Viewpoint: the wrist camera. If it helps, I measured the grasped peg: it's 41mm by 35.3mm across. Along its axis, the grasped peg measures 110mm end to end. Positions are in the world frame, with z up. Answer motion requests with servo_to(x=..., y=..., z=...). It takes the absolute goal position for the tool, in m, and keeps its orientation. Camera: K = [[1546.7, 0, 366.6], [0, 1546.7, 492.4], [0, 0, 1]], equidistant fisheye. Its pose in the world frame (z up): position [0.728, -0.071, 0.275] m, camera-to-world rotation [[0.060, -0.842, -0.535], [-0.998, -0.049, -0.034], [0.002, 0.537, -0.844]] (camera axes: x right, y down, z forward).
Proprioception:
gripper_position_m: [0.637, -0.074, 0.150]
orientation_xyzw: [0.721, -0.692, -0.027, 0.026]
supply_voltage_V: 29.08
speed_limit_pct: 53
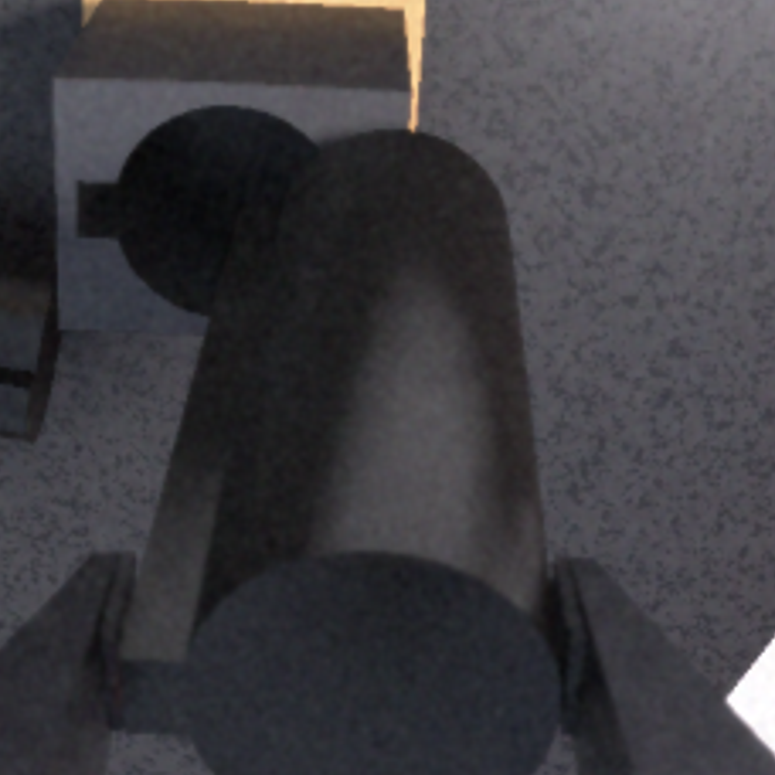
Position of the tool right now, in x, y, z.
[0.637, -0.074, 0.150]
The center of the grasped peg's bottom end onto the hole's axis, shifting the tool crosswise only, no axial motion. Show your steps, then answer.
Now at [0.637, -0.074, 0.150]
Move by [0.002, 0.026, 0.000]
x: 0.637 + 0.002 = 0.639
y: -0.074 + 0.026 = -0.048
z: 0.150 + 0.000 = 0.150
=> servo_to(x=0.639, y=-0.048, z=0.150)
